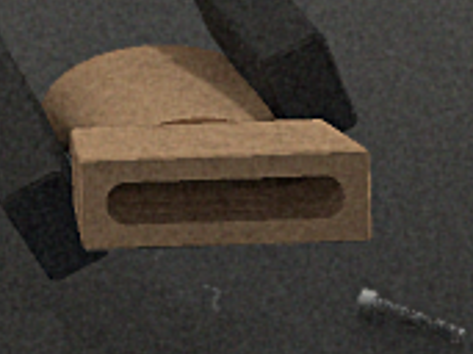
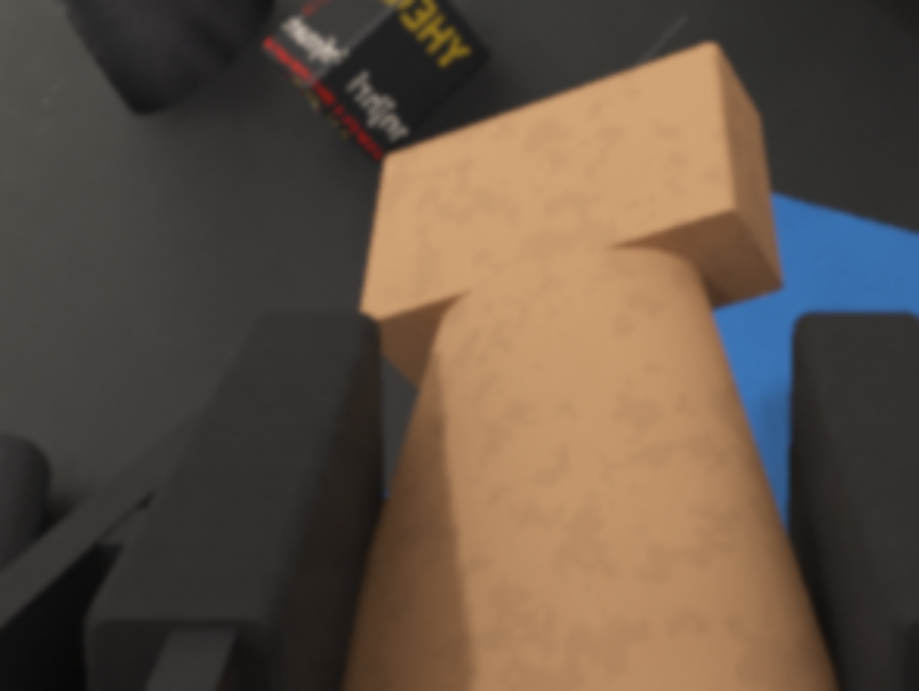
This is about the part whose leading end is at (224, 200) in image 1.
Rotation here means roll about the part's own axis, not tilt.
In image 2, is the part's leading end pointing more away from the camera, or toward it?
away
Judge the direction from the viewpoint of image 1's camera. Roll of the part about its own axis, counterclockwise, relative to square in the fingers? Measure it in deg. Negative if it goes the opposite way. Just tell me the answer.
-26
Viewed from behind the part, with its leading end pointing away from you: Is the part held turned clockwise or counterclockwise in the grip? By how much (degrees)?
counterclockwise, 26°
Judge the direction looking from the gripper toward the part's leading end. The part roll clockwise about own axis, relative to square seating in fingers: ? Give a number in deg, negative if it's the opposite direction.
-26
